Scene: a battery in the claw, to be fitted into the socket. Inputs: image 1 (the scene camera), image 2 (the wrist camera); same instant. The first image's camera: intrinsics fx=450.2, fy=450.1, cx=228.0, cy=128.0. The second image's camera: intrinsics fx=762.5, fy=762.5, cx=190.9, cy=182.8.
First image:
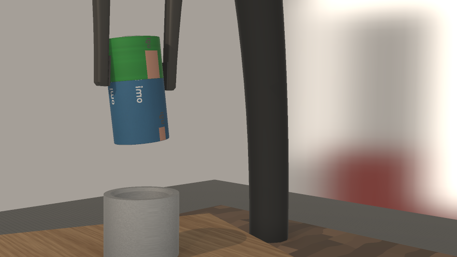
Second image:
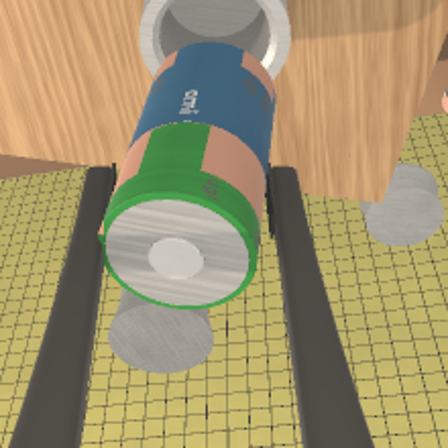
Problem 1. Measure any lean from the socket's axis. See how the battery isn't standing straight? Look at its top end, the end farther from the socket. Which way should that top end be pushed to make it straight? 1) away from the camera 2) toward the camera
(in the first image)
1

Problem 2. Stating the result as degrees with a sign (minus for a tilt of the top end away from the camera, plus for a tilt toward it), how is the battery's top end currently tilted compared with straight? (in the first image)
+3°

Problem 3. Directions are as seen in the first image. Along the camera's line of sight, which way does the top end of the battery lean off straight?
Toward the camera

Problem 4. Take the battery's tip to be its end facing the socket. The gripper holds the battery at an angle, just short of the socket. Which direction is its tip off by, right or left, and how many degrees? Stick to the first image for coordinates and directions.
Right, 6 degrees
